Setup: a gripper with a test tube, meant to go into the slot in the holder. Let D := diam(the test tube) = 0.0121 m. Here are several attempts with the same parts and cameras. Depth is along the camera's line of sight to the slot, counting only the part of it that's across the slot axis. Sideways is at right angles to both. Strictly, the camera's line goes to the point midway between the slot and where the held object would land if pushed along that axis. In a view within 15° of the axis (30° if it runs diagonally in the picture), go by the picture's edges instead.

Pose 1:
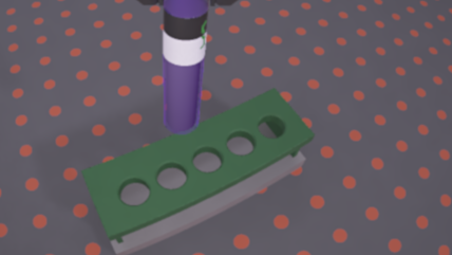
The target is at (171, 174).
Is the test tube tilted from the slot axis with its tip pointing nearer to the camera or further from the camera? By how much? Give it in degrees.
7.5° nearer
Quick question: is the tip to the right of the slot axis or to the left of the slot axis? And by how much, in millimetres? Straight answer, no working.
4.9 mm right
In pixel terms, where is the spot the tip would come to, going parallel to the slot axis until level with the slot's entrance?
(182, 190)

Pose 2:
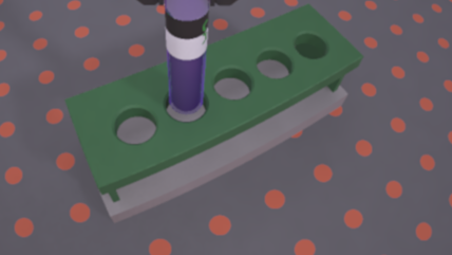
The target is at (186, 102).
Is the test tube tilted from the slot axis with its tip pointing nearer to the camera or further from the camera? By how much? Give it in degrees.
0.0°
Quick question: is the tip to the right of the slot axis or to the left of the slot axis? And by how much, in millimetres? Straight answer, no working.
0.0 mm
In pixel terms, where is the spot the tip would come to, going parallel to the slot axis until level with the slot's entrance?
(186, 102)

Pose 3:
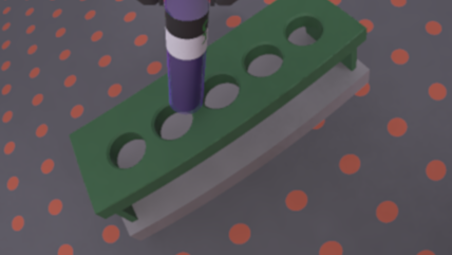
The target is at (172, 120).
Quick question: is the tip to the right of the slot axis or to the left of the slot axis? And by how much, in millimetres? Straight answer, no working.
8.1 mm right
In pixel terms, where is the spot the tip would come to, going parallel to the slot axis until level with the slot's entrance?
(187, 104)

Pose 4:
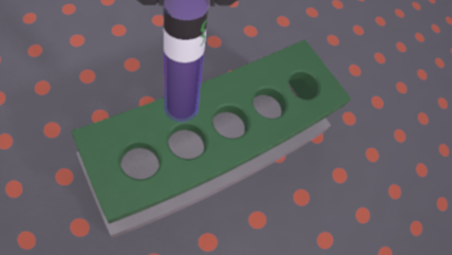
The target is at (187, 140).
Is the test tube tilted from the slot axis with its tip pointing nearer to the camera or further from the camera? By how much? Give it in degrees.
8.0° nearer
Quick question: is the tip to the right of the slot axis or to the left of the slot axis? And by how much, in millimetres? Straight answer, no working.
5.4 mm left
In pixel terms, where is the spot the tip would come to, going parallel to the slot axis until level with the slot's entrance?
(176, 128)

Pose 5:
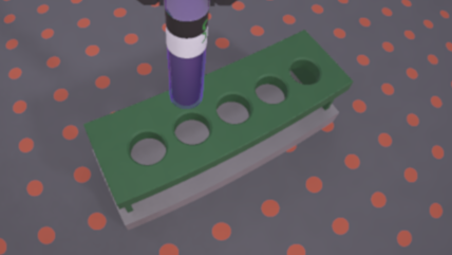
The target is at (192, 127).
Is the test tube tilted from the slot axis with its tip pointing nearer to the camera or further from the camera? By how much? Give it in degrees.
1.3° further
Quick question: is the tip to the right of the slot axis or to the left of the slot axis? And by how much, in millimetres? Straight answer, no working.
2.7 mm left
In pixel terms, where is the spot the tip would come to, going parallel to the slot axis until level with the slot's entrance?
(185, 123)

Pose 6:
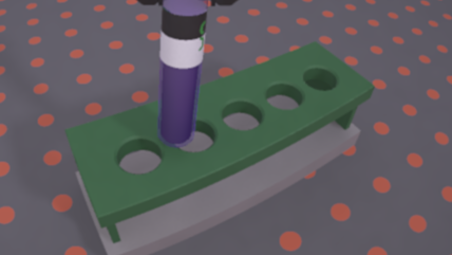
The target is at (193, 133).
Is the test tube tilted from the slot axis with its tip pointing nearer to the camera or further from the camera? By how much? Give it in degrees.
5.3° nearer
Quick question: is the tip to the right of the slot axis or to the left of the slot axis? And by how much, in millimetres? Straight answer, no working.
6.1 mm left
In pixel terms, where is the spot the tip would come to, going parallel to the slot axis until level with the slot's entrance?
(175, 142)

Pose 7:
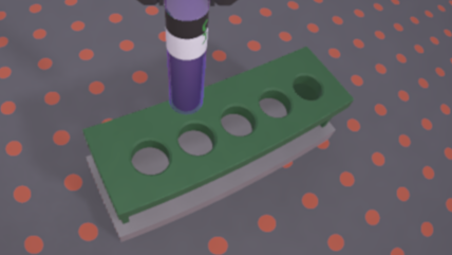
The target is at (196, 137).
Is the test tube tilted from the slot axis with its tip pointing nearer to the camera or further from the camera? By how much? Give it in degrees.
2.0° further
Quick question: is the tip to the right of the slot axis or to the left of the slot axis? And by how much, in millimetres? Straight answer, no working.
7.0 mm left
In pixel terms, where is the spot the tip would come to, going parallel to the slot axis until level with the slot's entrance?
(181, 128)

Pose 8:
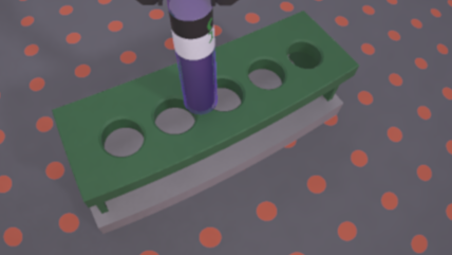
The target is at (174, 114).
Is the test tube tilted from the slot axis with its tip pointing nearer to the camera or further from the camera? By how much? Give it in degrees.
0.1° nearer
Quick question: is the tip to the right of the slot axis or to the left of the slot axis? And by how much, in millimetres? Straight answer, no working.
9.4 mm right
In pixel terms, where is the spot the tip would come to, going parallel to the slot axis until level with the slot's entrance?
(200, 102)
